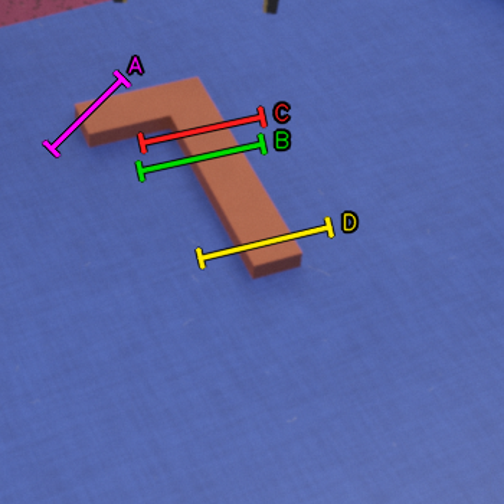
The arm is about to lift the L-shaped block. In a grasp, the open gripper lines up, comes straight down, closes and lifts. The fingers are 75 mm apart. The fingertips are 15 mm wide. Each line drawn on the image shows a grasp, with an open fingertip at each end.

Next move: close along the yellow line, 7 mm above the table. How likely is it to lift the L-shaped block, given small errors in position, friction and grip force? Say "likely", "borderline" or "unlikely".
likely
